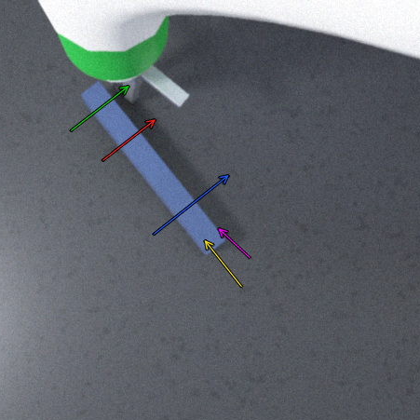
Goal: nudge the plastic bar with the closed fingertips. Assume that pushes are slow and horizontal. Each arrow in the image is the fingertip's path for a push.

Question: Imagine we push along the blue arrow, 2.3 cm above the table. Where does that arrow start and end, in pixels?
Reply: From (153, 234) to (227, 175)

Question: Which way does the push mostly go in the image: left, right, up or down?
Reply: right

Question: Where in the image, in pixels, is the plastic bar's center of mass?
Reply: (152, 169)

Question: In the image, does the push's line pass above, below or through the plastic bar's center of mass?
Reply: Below it

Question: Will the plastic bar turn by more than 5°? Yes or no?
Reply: Yes
